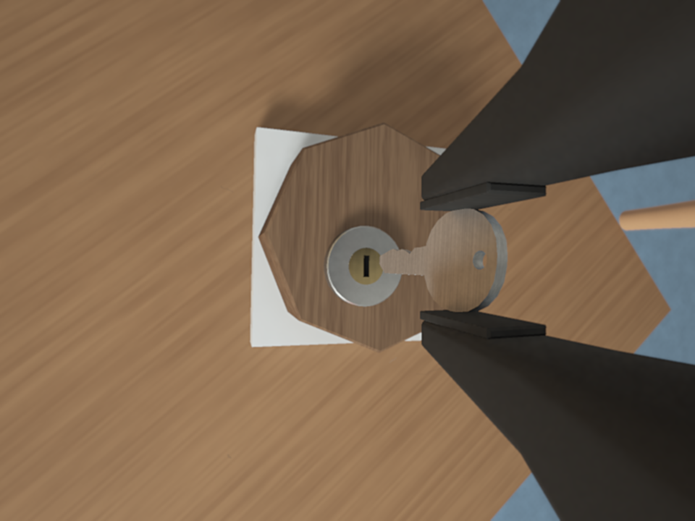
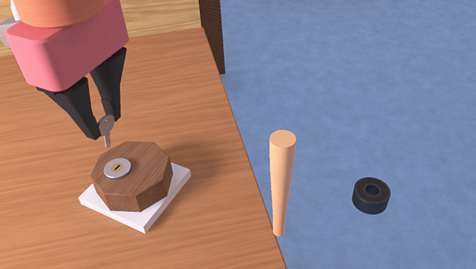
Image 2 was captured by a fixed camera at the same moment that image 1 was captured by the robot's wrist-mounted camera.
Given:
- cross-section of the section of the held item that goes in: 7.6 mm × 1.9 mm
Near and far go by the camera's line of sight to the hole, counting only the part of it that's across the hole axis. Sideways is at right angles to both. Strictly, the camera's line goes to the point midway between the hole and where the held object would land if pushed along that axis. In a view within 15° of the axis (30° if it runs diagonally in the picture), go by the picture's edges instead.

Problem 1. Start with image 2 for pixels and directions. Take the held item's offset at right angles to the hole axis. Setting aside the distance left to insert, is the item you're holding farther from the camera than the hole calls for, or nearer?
Farther

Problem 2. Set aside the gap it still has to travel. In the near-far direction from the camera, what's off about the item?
It's too far from the camera.

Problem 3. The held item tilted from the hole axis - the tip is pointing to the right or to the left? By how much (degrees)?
left, 6°

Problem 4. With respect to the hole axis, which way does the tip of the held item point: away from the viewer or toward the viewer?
away

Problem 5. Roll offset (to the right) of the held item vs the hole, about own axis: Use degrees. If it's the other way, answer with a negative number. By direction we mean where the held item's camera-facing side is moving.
-3

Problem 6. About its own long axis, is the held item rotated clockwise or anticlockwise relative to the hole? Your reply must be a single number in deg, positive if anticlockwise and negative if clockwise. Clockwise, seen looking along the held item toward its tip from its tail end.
-3

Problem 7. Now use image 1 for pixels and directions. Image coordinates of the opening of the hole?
x=366, y=266

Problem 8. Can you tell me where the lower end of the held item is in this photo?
x=382, y=260

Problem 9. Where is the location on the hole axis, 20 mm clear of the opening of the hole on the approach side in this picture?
x=387, y=267

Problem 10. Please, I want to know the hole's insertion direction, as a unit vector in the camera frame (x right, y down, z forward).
[-0.29, 0.00, 0.96]

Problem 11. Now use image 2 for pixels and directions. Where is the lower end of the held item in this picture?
x=108, y=146

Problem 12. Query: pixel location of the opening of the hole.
x=117, y=167

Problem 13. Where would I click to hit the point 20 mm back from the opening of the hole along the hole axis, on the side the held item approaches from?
x=112, y=154

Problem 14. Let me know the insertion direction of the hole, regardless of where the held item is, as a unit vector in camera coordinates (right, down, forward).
[0.04, 0.74, 0.67]

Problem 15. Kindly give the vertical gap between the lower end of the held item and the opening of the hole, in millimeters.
27.8 mm

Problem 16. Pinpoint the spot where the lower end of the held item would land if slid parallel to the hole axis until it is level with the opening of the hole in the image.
x=115, y=164

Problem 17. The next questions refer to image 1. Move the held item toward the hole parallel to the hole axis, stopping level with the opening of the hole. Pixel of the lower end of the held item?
x=353, y=260
